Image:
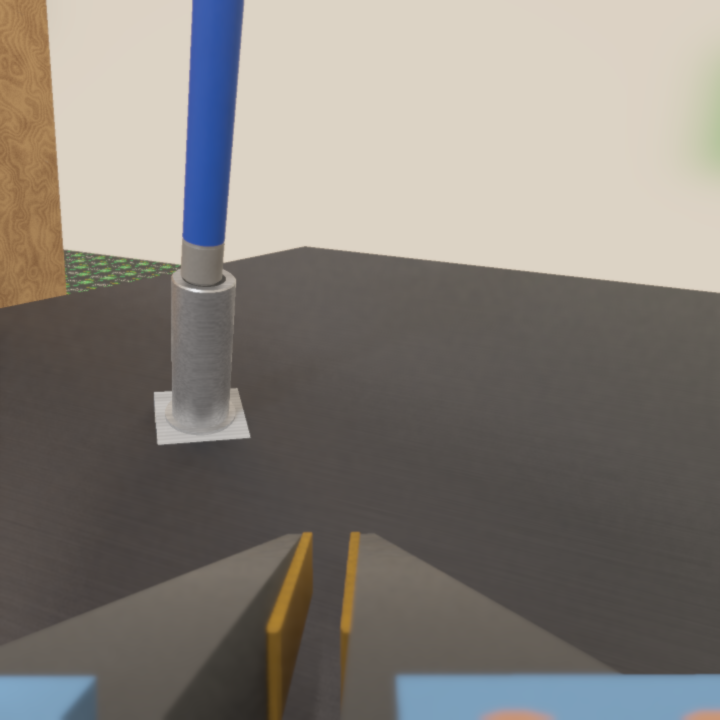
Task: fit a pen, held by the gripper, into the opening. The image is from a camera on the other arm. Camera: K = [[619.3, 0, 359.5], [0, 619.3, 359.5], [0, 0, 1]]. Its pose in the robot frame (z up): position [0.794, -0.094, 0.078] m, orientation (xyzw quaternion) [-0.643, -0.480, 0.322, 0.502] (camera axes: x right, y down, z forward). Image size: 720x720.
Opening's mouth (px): [204, 277]
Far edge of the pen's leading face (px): [201, 271]
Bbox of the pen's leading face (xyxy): [184, 271, 218, 285]
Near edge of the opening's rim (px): [203, 286]
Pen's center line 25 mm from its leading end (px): [206, 187]
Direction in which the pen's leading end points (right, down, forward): [-0.19, 0.83, 0.52]
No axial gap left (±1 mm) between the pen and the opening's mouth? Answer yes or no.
Yes
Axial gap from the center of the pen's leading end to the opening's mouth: 0 mm
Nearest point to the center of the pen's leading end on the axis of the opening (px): [204, 276]
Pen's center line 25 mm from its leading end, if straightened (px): [203, 186]
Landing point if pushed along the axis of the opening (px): [201, 279]
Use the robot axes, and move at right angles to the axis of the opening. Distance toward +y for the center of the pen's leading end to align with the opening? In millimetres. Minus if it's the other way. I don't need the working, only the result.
+1
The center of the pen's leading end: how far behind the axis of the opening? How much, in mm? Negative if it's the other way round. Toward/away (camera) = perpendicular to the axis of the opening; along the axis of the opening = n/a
-1
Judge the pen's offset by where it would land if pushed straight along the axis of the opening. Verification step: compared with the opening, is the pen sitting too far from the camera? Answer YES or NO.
NO
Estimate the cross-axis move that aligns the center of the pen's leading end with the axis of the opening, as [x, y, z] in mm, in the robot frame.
[-1.2, 0.9, 0.3]
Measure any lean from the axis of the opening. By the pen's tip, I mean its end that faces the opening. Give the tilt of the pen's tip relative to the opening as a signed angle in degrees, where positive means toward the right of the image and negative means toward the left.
-2°
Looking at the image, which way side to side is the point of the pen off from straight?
Left
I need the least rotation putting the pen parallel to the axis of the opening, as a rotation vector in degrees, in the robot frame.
[2, -2, 0]
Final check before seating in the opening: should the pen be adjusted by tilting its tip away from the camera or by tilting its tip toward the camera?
It should be adjusted by tilting its tip 2° toward the camera.
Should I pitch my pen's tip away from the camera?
No.
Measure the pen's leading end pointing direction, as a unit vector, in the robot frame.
[-0.28, -0.03, -0.96]
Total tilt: 3°
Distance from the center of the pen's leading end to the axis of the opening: 2 mm
